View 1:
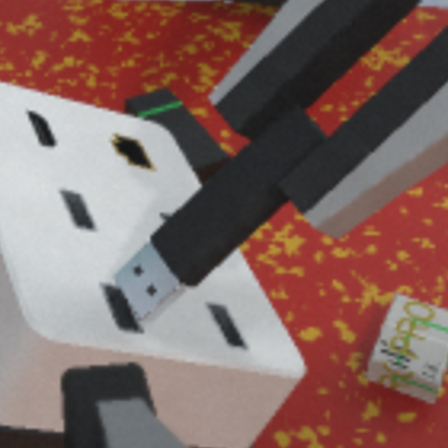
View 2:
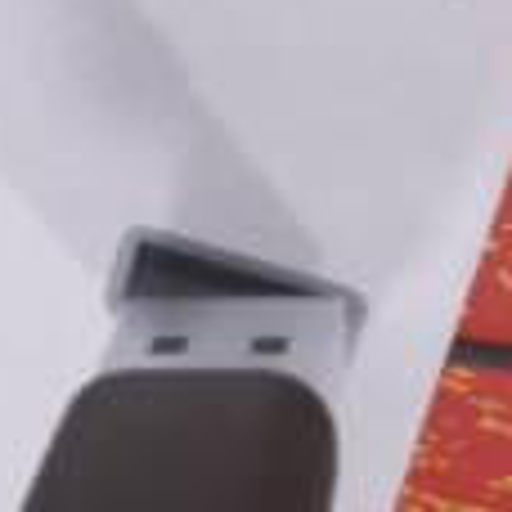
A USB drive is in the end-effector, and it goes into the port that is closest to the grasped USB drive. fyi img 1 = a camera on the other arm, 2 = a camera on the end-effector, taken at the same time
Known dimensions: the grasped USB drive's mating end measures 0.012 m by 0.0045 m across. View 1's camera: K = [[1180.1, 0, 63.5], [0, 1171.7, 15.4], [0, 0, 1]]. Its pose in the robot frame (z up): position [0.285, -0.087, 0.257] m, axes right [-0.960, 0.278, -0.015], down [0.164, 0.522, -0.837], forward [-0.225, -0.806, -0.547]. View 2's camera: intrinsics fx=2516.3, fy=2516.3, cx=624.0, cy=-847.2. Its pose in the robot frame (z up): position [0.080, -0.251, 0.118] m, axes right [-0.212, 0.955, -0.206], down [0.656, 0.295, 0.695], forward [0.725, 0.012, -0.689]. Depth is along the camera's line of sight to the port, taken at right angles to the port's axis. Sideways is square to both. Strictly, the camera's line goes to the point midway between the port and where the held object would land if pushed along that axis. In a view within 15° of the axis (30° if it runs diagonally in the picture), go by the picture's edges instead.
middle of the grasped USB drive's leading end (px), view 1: [131, 299]
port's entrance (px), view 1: [121, 307]
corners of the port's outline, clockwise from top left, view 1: [102, 284], [121, 288], [140, 330], [120, 327]
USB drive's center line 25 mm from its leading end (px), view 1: [216, 220]
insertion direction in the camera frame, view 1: [-0.45, 0.81, 0.37]
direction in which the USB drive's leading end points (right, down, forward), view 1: [-0.68, 0.70, 0.20]
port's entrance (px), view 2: [235, 303]
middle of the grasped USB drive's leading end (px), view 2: [236, 337]
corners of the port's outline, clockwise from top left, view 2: [138, 237], [353, 302], [331, 369], [118, 305]
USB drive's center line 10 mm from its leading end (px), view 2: [205, 431]
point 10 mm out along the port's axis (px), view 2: [191, 444]
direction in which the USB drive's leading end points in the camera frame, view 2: [0.00, 0.00, 1.00]
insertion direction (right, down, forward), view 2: [0.08, -0.29, 0.95]
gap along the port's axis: 3.0 mm
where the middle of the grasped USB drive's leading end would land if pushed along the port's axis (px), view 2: [248, 298]
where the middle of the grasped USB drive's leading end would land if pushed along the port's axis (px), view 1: [124, 310]

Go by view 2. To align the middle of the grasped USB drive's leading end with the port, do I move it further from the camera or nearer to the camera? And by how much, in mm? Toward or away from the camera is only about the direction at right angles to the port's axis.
further, 0.6 mm

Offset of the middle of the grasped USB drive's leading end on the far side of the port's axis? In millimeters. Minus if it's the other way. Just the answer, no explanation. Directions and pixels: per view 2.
-0.6

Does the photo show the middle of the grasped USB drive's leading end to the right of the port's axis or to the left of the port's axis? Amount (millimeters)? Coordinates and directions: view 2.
right, 0.6 mm

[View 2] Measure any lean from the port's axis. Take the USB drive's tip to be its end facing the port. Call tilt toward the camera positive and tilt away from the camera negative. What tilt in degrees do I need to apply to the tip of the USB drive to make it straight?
+18°

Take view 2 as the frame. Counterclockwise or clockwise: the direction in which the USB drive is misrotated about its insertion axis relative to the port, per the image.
counterclockwise

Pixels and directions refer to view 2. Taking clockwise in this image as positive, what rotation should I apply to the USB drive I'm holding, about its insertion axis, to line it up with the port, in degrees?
+17°

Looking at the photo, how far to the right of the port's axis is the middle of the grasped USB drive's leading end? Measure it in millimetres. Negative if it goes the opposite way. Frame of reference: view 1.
0.9
